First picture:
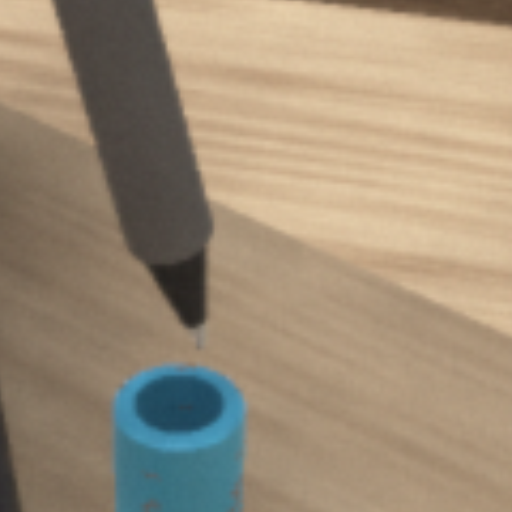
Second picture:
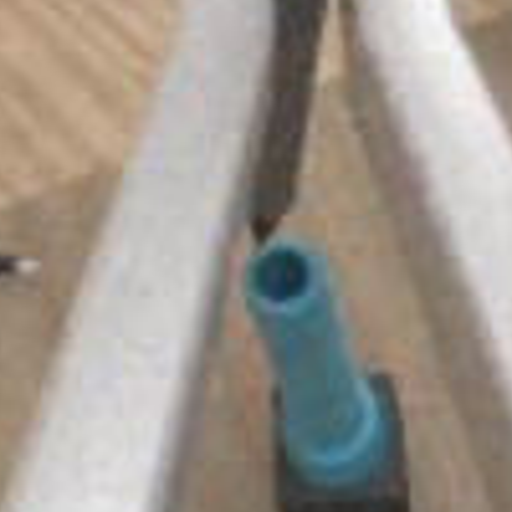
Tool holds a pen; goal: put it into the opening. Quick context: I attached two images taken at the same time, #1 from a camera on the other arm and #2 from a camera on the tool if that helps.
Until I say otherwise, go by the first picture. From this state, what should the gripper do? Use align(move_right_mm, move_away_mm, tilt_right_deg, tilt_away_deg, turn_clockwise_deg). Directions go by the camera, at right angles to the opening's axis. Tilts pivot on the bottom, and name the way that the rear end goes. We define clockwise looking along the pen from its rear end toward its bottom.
align(-2.0, -0.5, 11, 8, 0)
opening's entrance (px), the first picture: (178, 403)
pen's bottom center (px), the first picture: (201, 346)
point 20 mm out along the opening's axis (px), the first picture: (178, 219)
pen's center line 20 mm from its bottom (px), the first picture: (154, 181)
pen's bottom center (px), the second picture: (259, 250)
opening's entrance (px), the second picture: (281, 275)
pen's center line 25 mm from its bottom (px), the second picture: (273, 147)
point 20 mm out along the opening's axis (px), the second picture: (255, 199)
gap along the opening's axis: 6.1 mm
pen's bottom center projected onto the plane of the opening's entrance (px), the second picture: (266, 272)
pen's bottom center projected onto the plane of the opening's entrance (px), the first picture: (201, 399)
